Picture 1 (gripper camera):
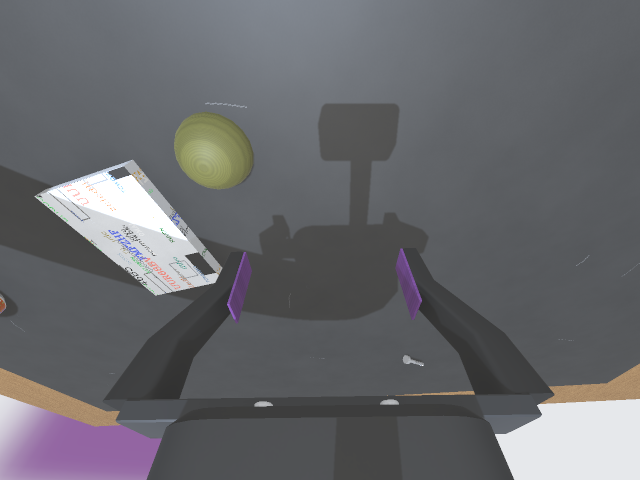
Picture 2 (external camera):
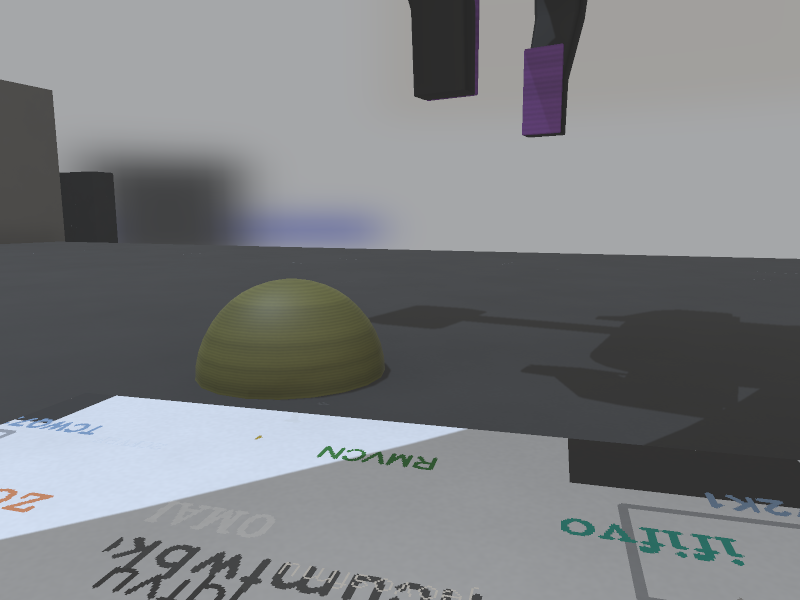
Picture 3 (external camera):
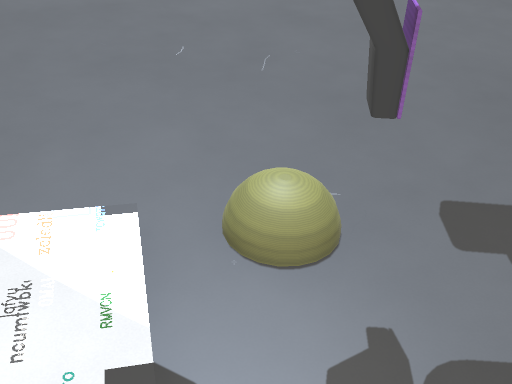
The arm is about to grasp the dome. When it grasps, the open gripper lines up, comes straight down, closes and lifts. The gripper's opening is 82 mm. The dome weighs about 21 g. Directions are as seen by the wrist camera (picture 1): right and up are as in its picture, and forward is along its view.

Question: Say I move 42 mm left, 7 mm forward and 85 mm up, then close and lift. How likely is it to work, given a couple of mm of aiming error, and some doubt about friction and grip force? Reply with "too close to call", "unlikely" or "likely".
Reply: unlikely

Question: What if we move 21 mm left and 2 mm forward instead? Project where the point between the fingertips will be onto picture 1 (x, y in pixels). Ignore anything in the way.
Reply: (286, 259)

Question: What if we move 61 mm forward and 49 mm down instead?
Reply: (322, 315)

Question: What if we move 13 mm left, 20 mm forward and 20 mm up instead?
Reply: (301, 225)

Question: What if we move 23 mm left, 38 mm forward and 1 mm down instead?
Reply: (289, 256)

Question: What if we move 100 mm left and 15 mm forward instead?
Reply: (160, 258)

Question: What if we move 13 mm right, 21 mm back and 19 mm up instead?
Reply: (352, 223)

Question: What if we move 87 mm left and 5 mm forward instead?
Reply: (170, 259)
